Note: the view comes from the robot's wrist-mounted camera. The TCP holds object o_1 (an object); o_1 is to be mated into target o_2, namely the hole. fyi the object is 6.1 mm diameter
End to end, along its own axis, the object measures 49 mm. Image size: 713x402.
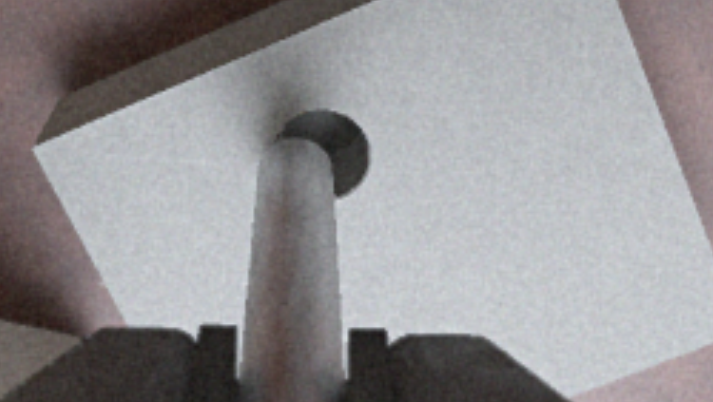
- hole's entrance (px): (322, 155)
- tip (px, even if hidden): (295, 169)
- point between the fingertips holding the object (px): (292, 374)
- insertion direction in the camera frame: [0.01, -0.32, 0.95]
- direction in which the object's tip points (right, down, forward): [0.01, -0.31, 0.95]
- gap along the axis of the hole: 1.7 mm
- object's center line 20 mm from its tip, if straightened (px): (293, 276)
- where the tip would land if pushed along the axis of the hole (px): (295, 162)
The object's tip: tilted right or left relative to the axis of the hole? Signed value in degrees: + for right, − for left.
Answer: 0.0
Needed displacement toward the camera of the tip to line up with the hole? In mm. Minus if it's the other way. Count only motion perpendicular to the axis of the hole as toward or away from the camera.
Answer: +0.5
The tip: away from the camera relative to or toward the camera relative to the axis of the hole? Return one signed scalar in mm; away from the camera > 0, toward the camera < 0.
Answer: +0.5
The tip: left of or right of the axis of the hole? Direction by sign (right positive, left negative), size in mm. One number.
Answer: -2.2
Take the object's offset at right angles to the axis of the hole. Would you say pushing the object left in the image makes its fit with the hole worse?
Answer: Yes
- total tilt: 0.2°
